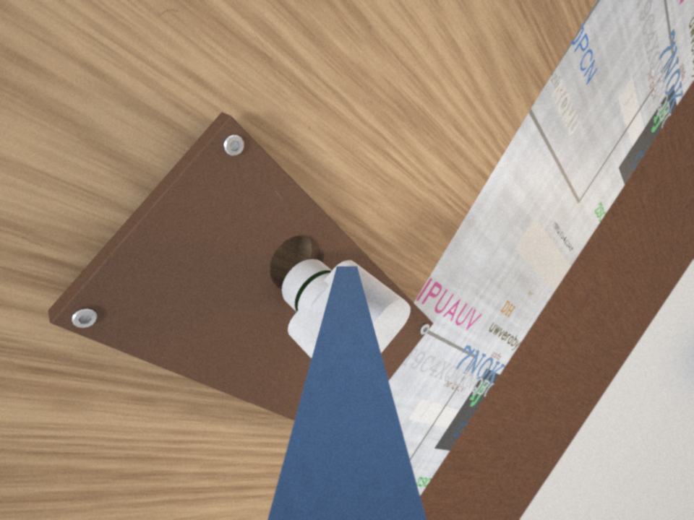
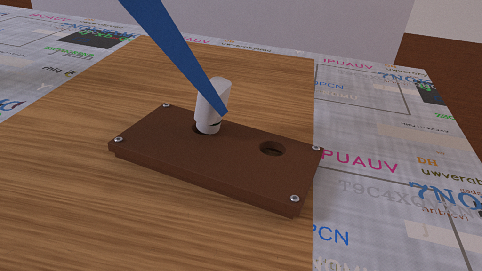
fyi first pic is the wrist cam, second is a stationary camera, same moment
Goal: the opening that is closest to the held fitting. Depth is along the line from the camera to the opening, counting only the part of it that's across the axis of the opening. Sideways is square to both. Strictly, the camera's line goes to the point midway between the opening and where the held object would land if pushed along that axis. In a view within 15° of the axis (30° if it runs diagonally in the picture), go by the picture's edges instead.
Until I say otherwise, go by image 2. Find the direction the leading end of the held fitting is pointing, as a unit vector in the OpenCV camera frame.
[-0.21, 0.77, 0.60]

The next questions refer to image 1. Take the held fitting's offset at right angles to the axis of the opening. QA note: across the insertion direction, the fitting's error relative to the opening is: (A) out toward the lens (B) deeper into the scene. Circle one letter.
B

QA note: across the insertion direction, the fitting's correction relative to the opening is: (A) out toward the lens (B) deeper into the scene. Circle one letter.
A

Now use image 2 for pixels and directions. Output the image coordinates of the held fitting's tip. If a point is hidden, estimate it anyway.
(207, 127)

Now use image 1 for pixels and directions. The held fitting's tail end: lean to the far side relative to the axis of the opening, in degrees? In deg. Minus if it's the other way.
9

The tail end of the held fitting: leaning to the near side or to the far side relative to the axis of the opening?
far side

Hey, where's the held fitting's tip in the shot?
(303, 281)

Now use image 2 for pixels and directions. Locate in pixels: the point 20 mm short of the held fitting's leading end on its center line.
(211, 105)

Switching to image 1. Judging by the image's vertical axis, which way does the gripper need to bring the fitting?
Up

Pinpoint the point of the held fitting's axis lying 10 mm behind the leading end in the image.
(320, 296)

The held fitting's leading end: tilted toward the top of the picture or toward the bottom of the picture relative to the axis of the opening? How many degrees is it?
up, 1 degree

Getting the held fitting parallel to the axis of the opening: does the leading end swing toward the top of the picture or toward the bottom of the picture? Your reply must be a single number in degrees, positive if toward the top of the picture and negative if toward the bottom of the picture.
-1

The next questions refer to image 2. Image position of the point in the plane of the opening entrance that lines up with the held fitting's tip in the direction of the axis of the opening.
(207, 131)

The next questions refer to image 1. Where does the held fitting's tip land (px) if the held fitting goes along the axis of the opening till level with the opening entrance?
(298, 276)

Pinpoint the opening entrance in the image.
(297, 263)

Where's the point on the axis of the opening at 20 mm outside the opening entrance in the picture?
(328, 288)

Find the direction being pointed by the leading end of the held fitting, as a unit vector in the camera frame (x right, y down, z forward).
[-0.63, -0.48, 0.61]

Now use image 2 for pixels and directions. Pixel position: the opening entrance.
(205, 127)

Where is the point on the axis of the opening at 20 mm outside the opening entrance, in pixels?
(205, 105)

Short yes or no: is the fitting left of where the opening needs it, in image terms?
No

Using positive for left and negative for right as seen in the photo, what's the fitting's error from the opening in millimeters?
-2.1 mm
